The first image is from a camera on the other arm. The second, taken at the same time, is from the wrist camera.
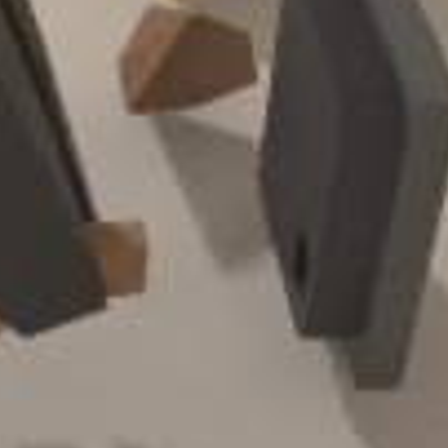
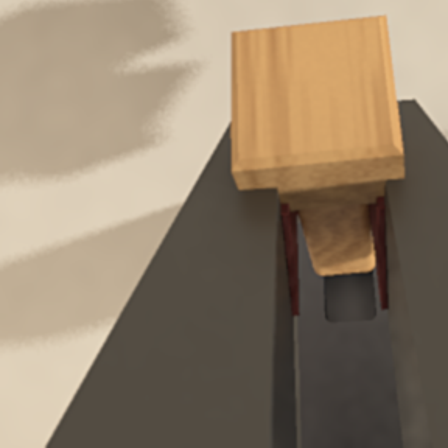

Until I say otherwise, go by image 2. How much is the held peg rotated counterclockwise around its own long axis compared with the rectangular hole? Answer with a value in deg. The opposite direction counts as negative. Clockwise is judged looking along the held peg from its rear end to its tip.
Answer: 1
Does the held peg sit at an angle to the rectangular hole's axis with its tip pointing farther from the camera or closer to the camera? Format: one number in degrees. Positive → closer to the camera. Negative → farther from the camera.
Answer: 1
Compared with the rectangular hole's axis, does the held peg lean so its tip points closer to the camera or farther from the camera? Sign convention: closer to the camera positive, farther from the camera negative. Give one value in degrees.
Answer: 1
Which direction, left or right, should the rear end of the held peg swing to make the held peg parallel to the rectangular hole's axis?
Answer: Right
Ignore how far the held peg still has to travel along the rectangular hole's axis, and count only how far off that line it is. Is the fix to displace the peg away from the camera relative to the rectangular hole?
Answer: Yes
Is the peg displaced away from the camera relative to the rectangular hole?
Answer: No
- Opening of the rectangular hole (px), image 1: (300, 262)
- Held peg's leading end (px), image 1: (144, 256)
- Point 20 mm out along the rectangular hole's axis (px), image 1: (211, 265)
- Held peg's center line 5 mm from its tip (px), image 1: (121, 258)
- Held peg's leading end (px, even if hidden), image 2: (342, 232)
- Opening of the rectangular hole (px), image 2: (348, 284)
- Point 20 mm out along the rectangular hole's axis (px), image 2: (344, 247)
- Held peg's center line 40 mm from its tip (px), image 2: (316, 108)
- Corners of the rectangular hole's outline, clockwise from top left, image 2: (321, 250), (371, 247), (377, 320), (325, 323)
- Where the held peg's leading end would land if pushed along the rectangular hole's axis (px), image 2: (349, 301)
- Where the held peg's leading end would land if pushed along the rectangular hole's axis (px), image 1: (302, 251)
